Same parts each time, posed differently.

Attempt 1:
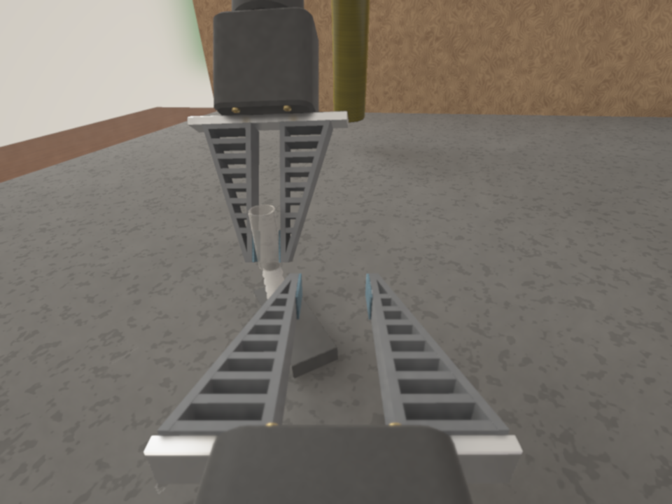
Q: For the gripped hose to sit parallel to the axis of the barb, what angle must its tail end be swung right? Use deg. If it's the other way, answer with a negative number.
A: 0

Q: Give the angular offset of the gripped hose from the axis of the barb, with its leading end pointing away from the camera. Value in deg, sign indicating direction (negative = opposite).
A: 0
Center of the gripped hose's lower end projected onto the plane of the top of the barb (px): [271, 266]

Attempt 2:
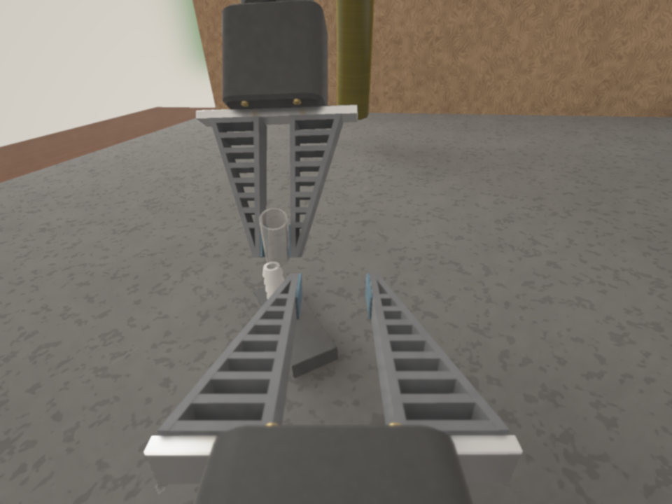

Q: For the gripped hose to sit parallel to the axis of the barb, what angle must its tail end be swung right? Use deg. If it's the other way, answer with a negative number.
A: -1

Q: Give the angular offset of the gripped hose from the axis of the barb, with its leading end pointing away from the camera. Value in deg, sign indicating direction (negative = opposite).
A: 25
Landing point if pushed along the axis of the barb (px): [279, 264]

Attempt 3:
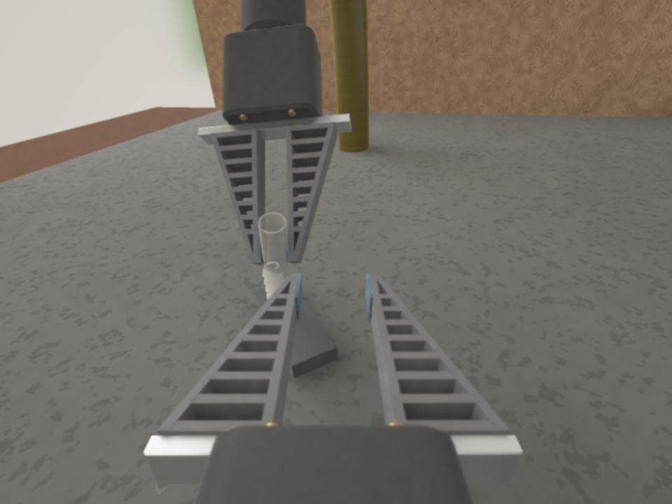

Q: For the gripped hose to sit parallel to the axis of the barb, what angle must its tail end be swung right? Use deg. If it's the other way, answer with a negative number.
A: -2

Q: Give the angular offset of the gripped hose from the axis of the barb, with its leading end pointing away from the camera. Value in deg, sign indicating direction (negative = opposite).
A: 22
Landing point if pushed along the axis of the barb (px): [277, 267]

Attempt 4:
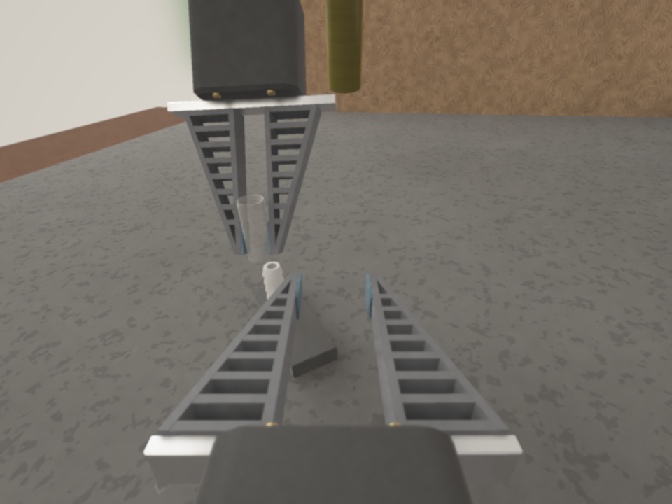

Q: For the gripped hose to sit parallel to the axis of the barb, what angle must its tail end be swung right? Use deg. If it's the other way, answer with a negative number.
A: 0

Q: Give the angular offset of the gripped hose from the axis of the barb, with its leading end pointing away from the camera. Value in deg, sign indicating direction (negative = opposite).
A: 0
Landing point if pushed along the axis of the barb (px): [263, 266]

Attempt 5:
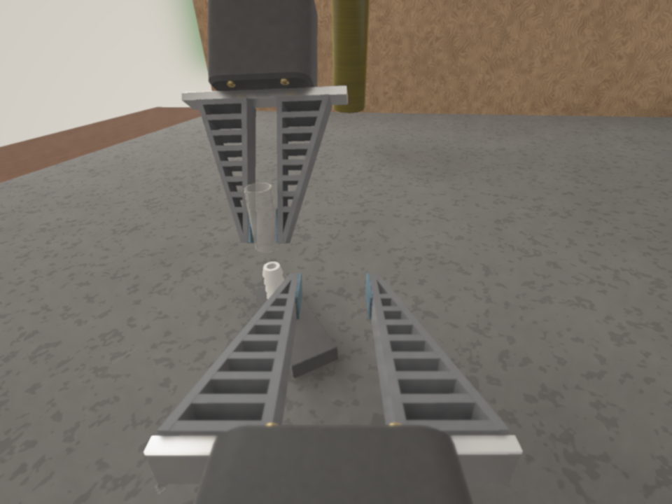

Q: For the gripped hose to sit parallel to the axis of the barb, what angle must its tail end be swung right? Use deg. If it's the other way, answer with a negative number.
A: 0

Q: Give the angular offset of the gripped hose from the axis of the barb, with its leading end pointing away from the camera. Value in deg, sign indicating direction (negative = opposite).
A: 0
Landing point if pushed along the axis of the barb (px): [271, 266]

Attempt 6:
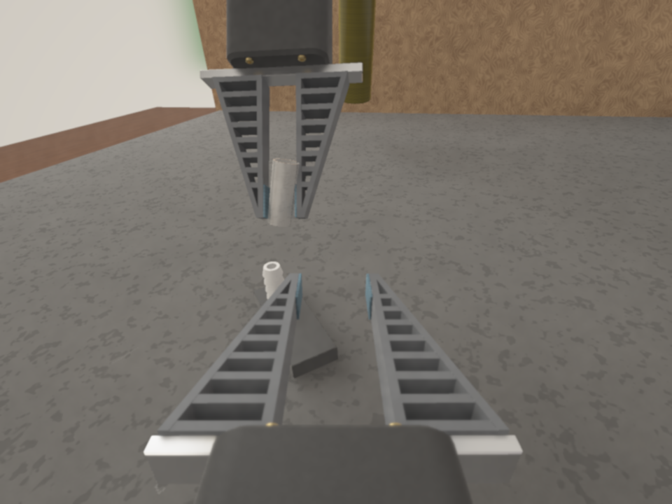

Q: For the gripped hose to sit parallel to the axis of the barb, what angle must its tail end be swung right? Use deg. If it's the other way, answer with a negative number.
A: -13

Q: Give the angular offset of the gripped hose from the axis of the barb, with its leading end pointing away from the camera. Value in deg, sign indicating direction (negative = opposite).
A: -7
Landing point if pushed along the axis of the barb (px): [284, 256]

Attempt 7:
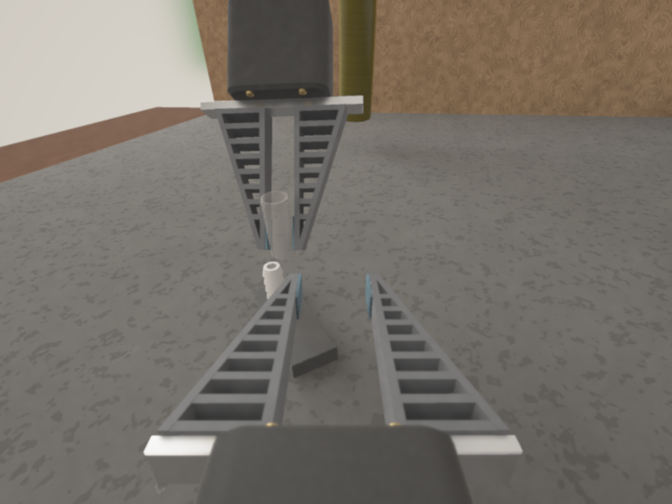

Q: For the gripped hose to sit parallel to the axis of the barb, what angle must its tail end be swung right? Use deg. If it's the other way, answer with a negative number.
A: 1

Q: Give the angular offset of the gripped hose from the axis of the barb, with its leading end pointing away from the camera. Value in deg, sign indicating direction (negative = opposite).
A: 5
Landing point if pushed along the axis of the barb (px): [285, 265]

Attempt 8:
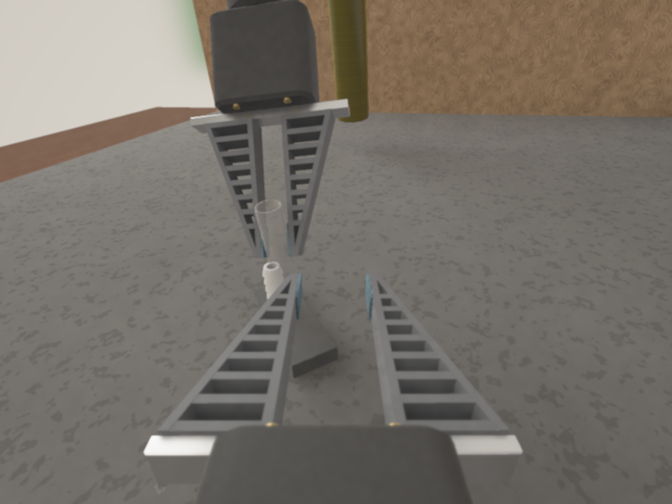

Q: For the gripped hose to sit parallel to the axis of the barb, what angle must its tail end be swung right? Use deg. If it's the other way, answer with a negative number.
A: 4

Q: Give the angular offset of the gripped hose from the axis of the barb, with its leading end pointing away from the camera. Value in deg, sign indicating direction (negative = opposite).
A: 4
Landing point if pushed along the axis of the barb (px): [281, 265]
